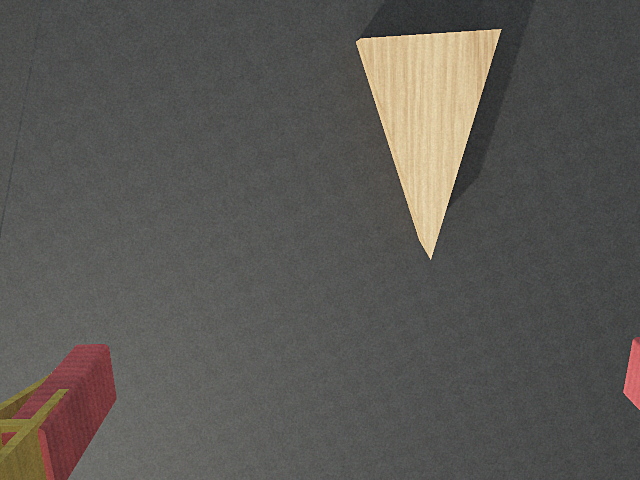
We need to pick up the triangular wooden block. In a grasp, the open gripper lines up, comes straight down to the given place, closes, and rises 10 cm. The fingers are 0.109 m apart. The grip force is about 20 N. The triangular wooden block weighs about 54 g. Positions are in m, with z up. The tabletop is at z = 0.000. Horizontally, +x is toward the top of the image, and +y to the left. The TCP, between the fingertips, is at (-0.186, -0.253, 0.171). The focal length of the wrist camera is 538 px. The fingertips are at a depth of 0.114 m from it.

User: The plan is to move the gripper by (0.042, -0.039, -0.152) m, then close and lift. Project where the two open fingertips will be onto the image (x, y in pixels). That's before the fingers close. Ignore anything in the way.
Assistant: (308, 114) and (545, 110)

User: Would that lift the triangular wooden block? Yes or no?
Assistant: Yes

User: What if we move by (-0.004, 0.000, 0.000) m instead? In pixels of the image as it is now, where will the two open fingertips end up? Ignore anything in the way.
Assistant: (115, 388) and (623, 381)

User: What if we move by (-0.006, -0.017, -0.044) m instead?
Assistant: (227, 311) and (599, 306)
